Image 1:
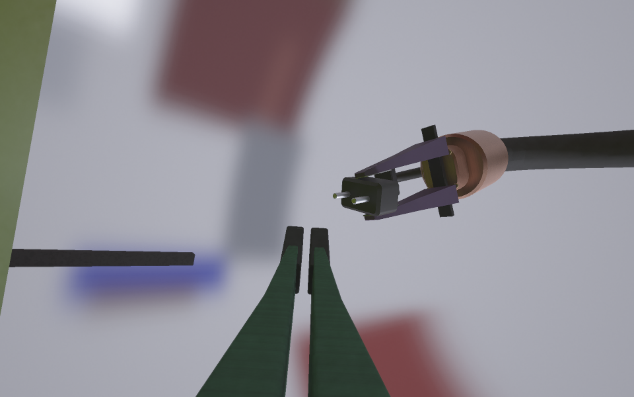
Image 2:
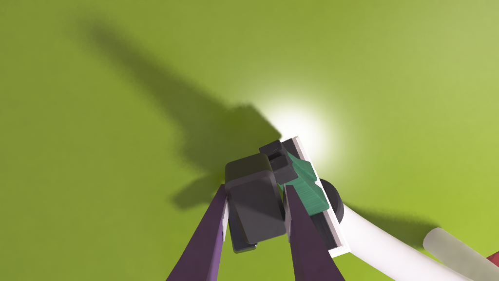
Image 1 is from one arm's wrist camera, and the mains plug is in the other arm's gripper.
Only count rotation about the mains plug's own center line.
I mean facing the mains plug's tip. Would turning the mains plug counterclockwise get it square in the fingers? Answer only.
Yes

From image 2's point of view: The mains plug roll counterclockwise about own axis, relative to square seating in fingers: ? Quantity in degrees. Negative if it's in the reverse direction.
+16.6

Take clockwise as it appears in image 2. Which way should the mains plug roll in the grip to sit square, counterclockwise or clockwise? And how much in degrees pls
Clockwise, 16.6 degrees

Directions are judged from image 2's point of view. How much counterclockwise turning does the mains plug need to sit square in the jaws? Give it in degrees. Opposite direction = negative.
-16.6
